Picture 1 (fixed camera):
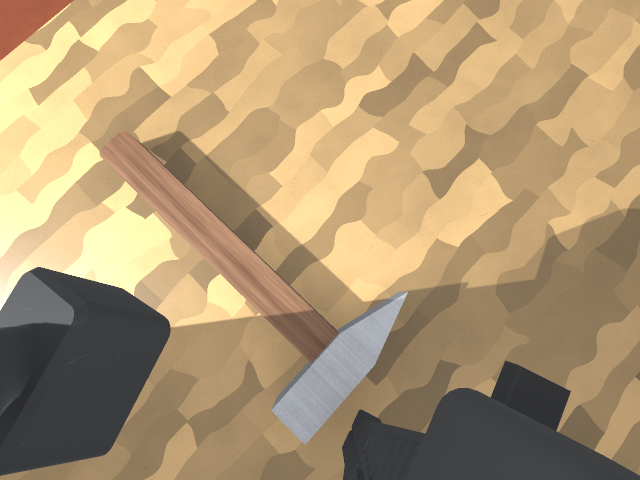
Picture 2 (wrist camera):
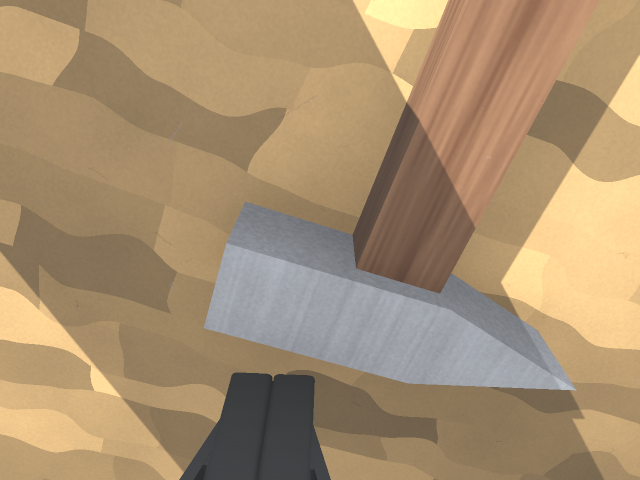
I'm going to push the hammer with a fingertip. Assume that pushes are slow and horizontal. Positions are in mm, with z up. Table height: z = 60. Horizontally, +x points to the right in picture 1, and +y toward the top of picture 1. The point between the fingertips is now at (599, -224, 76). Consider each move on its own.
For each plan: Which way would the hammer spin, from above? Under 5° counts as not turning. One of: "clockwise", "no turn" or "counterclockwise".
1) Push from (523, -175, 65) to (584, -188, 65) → clockwise
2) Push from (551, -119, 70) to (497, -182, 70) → counterclockwise
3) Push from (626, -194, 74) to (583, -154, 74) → counterclockwise
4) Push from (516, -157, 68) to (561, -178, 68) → clockwise
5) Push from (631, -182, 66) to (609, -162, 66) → counterclockwise
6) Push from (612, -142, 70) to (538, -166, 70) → counterclockwise
